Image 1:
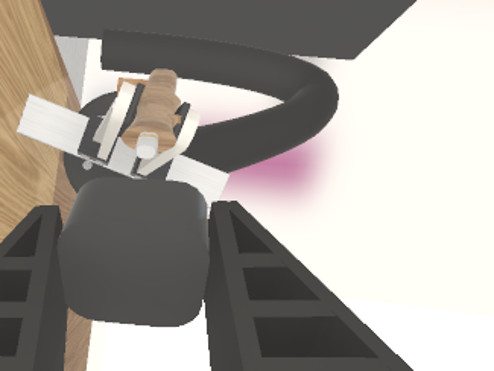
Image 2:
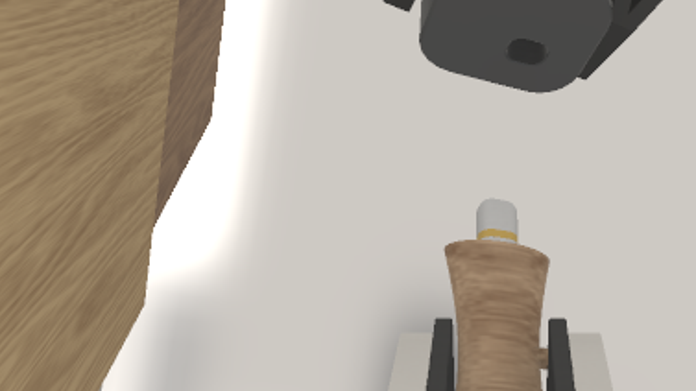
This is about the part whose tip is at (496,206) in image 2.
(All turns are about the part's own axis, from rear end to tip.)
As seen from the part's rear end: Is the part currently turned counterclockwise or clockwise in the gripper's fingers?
Clockwise
